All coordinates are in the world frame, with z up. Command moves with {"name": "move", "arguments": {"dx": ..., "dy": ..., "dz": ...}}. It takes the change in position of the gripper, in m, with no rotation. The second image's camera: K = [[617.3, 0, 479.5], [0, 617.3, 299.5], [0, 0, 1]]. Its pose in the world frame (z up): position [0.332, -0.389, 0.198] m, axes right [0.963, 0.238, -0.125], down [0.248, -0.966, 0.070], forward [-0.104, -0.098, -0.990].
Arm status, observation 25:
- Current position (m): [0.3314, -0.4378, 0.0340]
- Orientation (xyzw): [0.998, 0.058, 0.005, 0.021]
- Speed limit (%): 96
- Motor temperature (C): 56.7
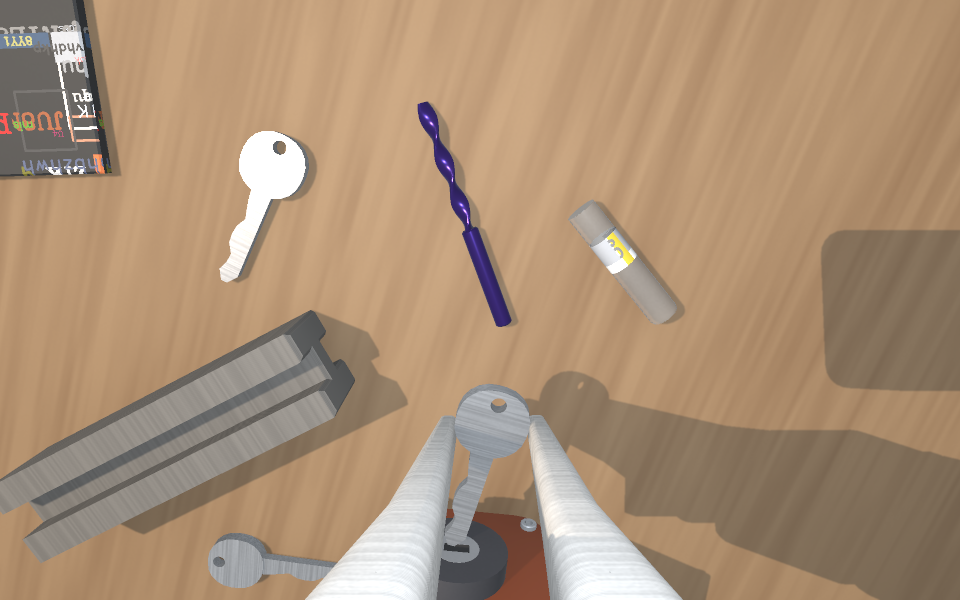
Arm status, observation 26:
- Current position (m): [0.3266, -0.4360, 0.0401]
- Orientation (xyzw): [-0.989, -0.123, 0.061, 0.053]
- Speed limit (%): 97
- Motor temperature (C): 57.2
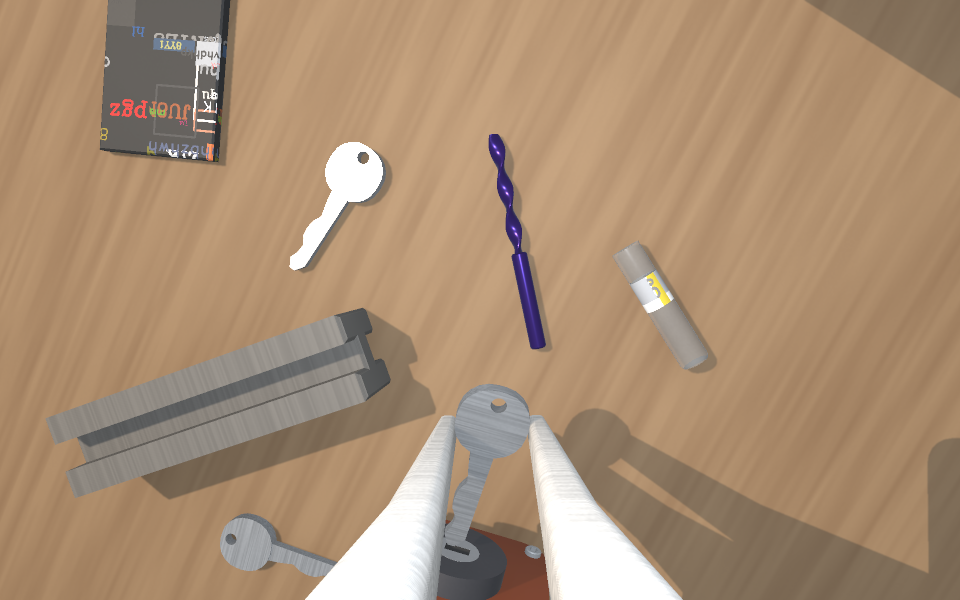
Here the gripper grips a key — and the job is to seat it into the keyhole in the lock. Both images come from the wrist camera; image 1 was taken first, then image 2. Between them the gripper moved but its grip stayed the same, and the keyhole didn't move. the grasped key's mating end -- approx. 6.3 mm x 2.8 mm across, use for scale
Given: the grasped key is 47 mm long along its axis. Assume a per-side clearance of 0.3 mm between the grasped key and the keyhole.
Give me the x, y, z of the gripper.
[0.3266, -0.4360, 0.0401]

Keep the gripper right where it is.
{"name": "move", "arguments": {"dx": 0.0000, "dy": 0.0000, "dz": 0.0000}}

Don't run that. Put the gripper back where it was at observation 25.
{"name": "move", "arguments": {"dx": 0.0048, "dy": -0.0018, "dz": -0.0061}}
